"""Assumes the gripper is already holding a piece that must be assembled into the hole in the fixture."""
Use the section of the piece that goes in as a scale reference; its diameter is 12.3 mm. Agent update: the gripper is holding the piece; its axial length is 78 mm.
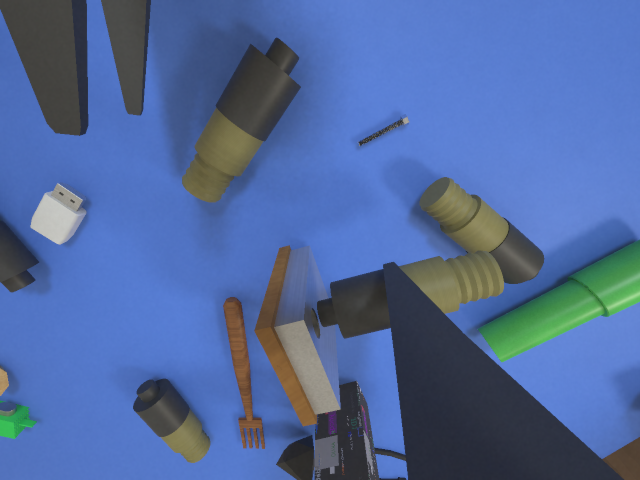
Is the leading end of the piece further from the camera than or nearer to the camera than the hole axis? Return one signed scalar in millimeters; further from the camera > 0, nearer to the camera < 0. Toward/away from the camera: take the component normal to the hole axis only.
5.2
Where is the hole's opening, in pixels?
[315, 323]
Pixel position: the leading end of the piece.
[320, 314]
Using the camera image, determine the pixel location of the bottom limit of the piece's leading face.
[323, 326]
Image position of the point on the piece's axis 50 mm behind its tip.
[427, 287]
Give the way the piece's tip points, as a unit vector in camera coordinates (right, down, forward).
[-0.96, 0.27, 0.12]
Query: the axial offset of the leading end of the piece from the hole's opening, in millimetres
2.0 mm
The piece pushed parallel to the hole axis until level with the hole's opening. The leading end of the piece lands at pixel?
[316, 315]
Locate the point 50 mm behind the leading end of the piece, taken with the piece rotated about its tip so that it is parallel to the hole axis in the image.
[427, 287]
